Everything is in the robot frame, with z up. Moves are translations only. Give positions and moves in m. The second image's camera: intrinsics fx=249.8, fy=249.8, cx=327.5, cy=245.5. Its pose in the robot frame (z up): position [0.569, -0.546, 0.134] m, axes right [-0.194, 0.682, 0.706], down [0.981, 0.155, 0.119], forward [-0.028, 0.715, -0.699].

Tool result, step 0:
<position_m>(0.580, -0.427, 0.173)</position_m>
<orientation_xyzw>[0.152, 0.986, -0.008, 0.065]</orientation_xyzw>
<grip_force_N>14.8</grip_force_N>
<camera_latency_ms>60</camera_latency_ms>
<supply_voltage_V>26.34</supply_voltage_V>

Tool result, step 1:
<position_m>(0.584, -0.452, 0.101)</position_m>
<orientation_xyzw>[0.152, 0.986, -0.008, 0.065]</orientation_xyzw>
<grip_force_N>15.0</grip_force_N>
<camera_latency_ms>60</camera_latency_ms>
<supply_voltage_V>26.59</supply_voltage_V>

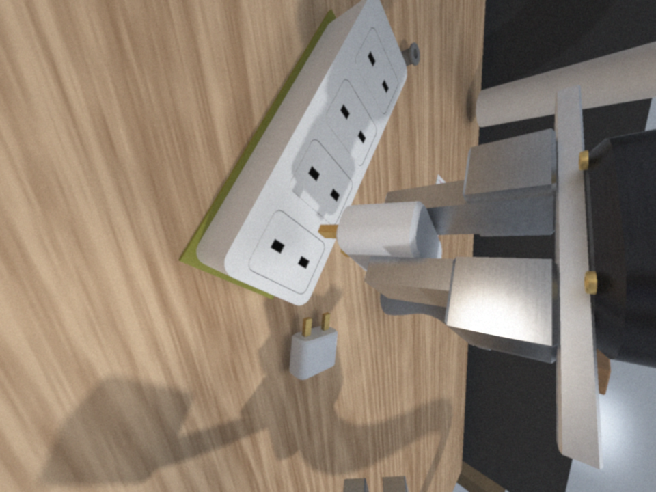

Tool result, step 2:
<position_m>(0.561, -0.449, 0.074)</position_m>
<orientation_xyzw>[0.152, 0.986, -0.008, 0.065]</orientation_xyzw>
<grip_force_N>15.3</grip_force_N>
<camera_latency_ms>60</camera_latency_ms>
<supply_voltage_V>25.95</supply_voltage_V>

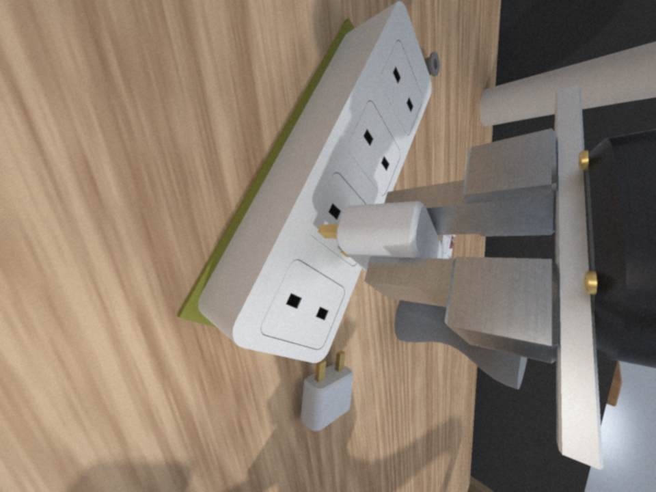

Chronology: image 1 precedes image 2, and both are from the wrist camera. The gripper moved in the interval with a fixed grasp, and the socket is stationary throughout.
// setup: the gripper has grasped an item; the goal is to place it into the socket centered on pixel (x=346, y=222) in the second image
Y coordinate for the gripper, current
-0.449 m
